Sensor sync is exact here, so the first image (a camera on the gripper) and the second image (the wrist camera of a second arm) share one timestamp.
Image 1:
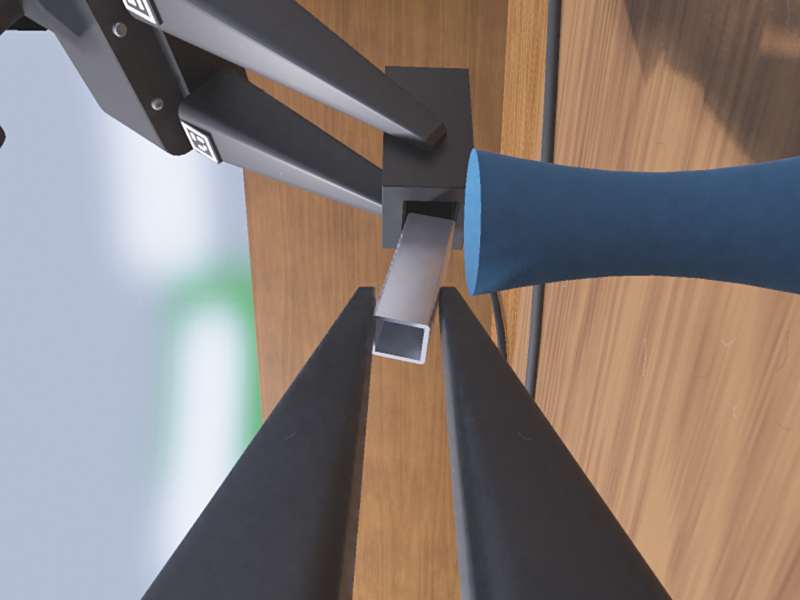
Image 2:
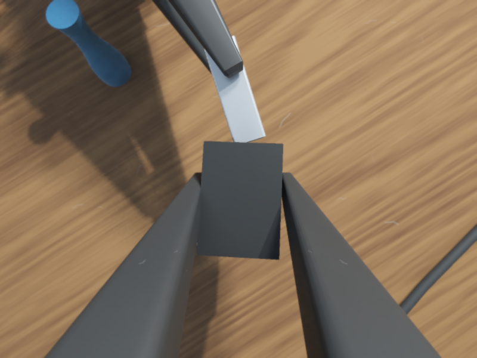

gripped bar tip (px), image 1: (429, 235)
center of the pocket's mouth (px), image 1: (429, 217)
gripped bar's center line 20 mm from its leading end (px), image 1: (417, 275)
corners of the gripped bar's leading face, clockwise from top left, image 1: (408, 212), (455, 220), (449, 258), (404, 249)
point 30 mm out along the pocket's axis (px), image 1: (431, 302)
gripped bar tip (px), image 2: (250, 141)
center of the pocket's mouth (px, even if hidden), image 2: (241, 149)
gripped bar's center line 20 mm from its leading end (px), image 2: (237, 101)
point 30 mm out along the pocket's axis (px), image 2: (244, 89)
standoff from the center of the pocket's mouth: 4.1 mm
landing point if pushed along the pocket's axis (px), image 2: (249, 149)
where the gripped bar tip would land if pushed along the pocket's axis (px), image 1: (429, 225)

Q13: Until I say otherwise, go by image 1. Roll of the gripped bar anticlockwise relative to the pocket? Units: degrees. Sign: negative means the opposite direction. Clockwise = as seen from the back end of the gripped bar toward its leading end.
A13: 0

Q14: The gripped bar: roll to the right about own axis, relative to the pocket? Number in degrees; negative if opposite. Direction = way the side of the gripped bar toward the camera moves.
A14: 0

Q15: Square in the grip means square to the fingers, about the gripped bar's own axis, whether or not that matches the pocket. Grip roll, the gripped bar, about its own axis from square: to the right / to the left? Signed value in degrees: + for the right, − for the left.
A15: 4

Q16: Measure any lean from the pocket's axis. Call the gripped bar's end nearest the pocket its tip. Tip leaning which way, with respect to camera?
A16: Away from the camera.

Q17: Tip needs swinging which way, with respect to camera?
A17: Toward the camera.

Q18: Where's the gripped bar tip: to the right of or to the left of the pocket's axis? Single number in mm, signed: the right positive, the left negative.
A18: -0.2

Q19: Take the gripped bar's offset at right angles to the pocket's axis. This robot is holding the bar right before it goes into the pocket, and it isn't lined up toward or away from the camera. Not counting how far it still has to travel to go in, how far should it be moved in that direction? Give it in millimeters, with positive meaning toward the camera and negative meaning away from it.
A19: +4.1 mm

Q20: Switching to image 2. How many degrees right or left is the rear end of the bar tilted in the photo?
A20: 20° left.

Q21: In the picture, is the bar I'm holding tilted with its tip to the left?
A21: No
